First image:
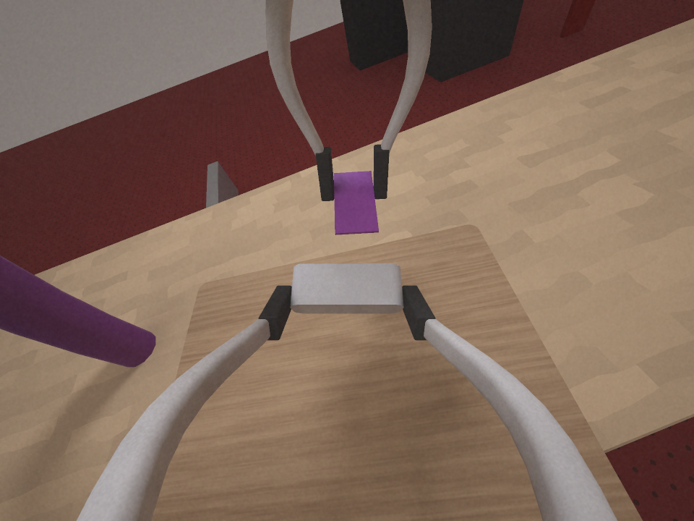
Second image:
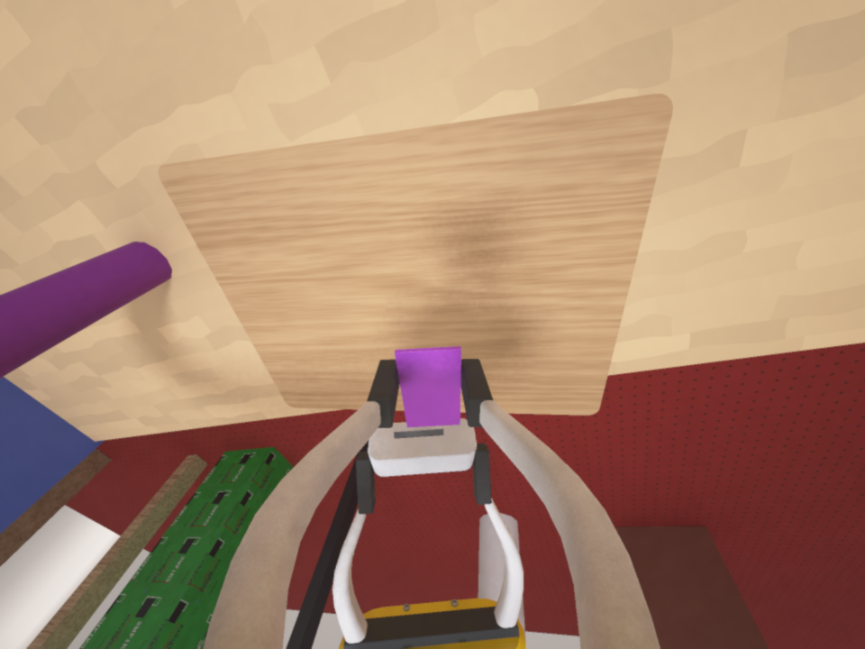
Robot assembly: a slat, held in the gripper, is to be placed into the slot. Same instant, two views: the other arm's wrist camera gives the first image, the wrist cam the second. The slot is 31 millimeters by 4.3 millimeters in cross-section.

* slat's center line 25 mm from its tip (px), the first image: [354, 204]
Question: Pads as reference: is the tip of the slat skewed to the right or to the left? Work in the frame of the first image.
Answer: right
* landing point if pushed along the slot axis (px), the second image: [433, 444]
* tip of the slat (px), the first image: [356, 233]
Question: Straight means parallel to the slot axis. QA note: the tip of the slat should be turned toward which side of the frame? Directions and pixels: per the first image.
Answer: Left
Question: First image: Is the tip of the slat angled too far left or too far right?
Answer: Too far right
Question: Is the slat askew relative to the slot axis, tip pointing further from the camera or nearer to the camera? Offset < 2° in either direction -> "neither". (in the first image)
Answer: nearer
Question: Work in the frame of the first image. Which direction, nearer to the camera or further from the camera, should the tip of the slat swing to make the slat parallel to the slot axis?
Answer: further
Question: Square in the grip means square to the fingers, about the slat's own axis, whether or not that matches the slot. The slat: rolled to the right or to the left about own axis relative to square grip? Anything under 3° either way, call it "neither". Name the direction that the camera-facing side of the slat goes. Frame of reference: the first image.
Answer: neither
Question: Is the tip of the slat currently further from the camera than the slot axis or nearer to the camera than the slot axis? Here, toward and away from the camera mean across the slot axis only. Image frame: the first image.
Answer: nearer
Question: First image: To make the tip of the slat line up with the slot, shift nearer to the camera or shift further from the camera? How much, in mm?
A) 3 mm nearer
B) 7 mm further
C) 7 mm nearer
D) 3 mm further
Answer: B
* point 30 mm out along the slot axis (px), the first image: [344, 231]
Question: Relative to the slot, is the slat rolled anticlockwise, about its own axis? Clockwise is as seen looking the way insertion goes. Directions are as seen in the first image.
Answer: no
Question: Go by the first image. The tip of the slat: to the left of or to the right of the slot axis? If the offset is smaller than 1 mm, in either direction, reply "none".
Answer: right
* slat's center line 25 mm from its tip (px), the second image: [431, 396]
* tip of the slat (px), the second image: [433, 424]
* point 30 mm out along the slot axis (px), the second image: [417, 409]
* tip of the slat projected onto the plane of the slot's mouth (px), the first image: [357, 268]
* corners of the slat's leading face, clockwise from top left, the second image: [407, 424], [459, 421], [460, 425], [407, 427]
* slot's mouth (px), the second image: [419, 433]
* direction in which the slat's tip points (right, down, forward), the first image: [0.04, 0.86, -0.50]
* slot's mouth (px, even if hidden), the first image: [344, 272]
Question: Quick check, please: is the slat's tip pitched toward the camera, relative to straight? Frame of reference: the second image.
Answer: Yes
